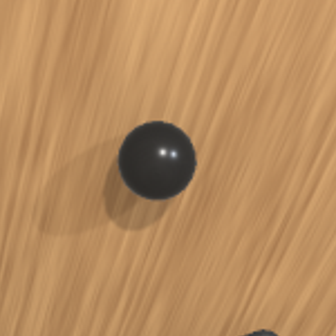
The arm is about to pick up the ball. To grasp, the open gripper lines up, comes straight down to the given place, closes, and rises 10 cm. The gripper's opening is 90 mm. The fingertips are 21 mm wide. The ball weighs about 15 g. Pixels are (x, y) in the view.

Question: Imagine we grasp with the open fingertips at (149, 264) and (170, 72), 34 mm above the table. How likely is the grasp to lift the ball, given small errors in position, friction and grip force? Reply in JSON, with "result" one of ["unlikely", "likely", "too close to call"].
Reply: {"result": "unlikely"}
